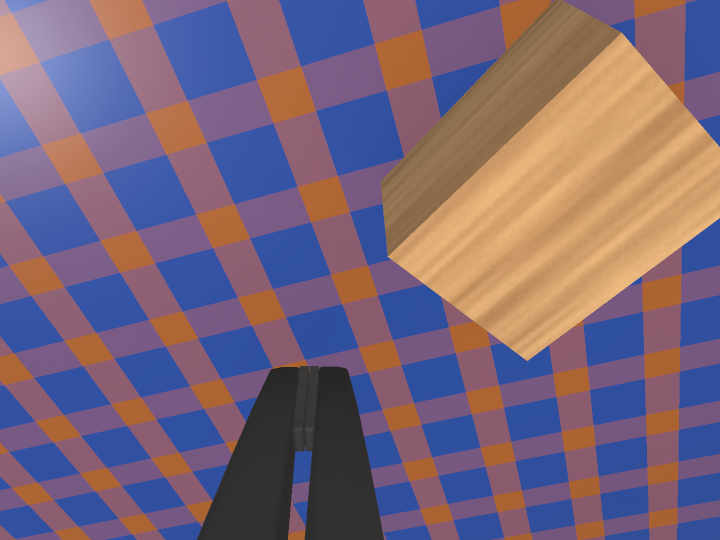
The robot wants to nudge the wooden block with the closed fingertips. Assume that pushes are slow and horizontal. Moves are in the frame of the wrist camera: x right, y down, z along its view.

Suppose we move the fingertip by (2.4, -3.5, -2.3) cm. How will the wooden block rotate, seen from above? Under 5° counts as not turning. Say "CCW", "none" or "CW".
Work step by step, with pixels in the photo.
The push goes from (310, 376) to (434, 199).
In the photo, it goes mostly up.
The center of mass is at (541, 185). Projected to the push's height, it's at (534, 173).
The push's line passes left of the center of mass.
Pushing up, left of the center of mass, turns it clockwise.
Answer: CW

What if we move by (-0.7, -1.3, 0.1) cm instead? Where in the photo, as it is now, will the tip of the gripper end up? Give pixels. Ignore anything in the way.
(277, 314)

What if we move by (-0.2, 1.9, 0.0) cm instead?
(301, 463)

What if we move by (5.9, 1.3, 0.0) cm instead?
(582, 437)
